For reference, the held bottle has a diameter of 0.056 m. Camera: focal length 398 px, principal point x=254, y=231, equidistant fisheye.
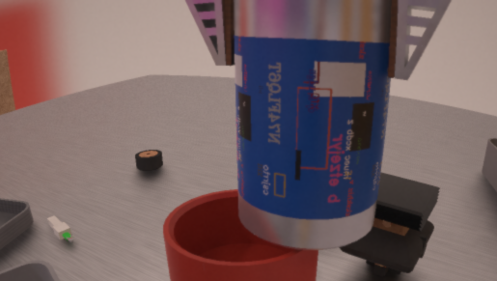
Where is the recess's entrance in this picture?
x=241, y=220
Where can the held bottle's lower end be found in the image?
x=306, y=216
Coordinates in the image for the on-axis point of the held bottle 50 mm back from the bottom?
x=312, y=96
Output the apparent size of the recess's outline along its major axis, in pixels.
137 px
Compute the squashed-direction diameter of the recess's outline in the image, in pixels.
66 px
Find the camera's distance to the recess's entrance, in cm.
16.7 cm
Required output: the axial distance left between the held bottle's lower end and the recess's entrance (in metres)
0.0026 m
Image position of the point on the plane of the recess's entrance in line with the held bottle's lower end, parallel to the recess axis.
x=305, y=221
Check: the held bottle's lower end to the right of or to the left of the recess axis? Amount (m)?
Right, 0.0270 m
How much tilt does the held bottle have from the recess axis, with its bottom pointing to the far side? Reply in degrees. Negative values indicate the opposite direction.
+1
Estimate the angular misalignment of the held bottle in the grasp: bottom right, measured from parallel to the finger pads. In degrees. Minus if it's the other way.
0
